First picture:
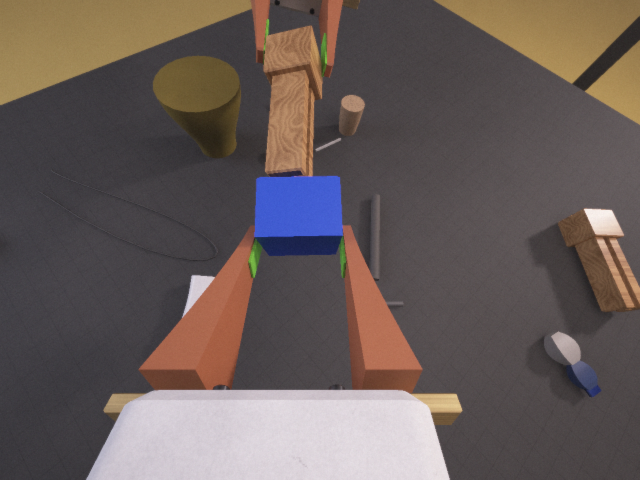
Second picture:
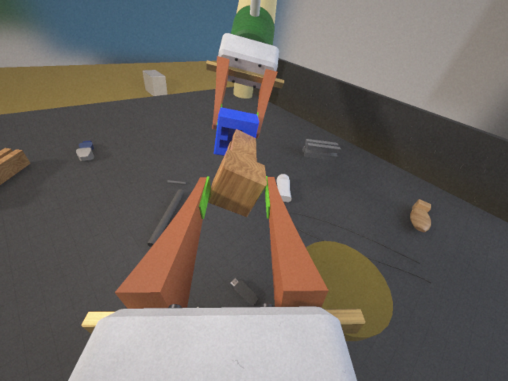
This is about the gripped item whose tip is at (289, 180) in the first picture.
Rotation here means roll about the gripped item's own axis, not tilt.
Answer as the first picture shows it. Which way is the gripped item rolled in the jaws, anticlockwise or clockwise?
anticlockwise

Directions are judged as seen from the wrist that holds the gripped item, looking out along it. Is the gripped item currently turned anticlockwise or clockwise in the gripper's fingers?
clockwise
